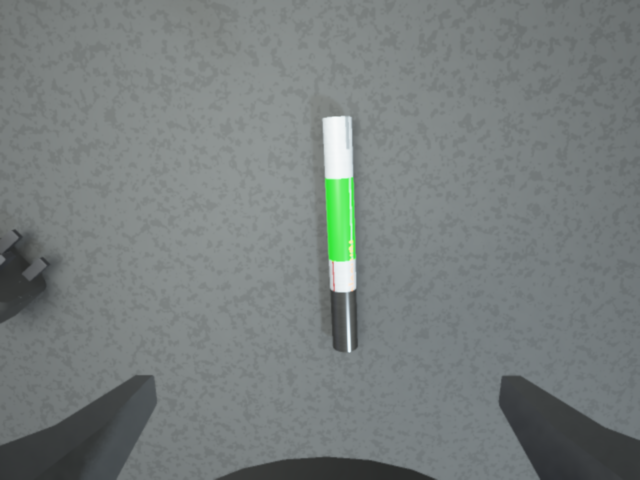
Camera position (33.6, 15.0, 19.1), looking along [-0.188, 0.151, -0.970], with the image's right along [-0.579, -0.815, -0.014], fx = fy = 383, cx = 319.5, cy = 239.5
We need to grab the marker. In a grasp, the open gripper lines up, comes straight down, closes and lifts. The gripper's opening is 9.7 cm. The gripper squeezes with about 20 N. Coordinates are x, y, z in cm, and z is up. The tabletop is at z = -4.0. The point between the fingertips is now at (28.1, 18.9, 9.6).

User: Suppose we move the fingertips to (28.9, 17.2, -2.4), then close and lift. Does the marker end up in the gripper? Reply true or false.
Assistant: false

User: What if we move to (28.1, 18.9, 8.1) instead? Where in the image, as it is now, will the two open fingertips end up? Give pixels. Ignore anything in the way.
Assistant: (176, 359) and (478, 359)

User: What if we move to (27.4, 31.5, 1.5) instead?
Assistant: (54, 421) and (232, 422)

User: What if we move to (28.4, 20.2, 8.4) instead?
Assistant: (133, 379) and (439, 380)
